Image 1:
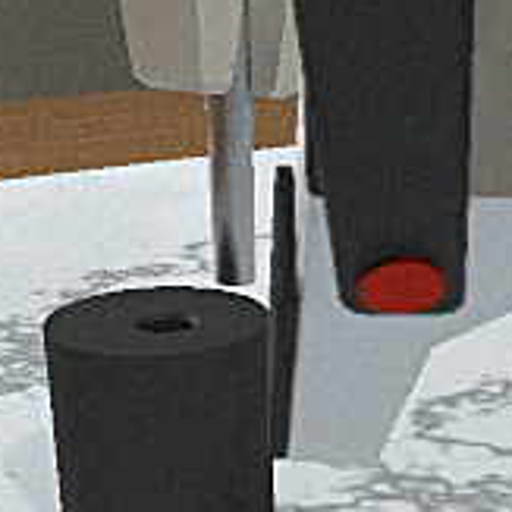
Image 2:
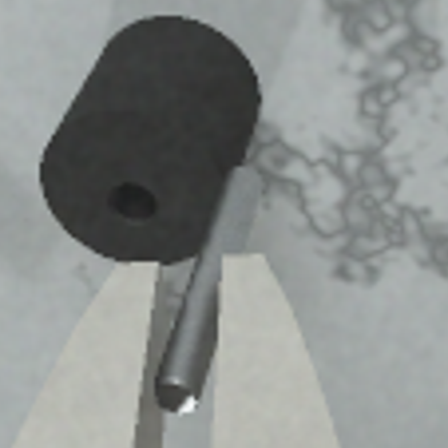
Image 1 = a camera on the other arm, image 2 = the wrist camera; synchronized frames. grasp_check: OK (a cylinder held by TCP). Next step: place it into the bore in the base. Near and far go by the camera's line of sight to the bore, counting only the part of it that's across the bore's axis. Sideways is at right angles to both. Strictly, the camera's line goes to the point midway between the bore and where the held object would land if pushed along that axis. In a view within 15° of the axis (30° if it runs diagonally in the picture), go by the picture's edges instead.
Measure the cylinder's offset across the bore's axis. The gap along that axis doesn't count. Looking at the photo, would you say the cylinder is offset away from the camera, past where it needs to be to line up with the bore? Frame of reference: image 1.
Yes
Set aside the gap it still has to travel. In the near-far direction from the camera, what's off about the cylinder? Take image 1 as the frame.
It's too far from the camera.
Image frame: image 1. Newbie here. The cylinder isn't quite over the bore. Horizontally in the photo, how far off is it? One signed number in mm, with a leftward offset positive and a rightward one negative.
-11.5 mm
